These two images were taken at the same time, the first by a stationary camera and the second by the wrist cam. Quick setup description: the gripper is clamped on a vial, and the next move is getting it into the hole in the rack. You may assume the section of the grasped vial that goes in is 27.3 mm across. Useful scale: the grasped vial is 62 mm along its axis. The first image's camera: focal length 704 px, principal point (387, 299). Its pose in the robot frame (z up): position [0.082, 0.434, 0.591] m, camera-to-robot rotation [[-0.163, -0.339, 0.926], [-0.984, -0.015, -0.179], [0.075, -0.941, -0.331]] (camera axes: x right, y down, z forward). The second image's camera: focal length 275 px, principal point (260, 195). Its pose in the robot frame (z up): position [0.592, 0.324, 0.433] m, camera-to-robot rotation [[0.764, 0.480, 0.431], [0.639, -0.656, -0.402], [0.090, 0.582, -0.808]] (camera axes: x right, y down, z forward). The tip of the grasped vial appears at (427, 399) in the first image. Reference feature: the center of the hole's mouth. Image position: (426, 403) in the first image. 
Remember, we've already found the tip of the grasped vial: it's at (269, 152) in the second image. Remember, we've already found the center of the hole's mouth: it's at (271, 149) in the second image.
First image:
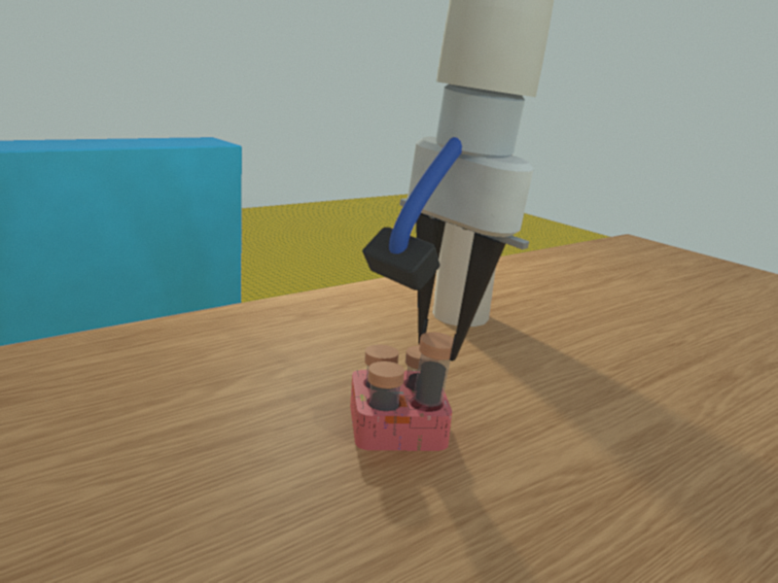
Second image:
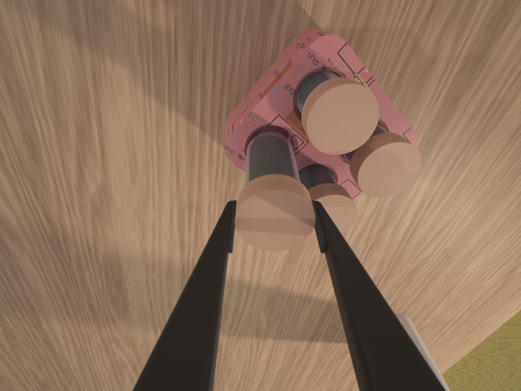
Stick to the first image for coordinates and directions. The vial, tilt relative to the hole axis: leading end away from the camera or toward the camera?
Away
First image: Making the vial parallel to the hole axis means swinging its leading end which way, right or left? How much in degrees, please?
4 deg right
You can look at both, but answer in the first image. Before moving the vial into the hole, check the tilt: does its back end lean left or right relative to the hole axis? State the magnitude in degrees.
4 deg right
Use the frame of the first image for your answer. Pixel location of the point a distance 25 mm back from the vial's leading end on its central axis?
(432, 376)
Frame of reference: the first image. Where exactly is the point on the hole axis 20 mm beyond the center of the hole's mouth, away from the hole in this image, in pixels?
(428, 384)
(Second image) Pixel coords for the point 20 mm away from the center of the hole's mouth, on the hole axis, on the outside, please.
(275, 165)
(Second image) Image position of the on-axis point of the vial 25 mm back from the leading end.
(271, 175)
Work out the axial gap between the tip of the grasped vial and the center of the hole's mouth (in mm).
4.8
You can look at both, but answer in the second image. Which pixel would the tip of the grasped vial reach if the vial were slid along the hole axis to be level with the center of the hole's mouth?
(268, 149)
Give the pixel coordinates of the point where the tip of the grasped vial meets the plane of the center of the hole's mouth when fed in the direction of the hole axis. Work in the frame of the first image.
(427, 404)
